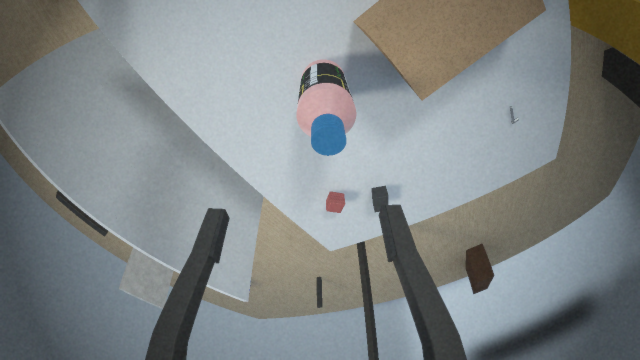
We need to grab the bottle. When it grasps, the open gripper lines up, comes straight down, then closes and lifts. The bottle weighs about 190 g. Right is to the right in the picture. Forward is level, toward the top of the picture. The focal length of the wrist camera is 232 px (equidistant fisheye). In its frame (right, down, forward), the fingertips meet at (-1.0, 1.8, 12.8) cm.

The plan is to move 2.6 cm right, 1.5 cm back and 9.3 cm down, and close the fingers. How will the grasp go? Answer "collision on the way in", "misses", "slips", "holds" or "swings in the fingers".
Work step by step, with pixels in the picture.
Open fingertips: (286, 139) and (383, 137)
Their height above the table: 11.3 cm
Way in: clear.
The fingers overlap it by 2.3 cm from their tips.
They meet a corner or a slope.
That's too steep for friction to hold.
Answer: slips
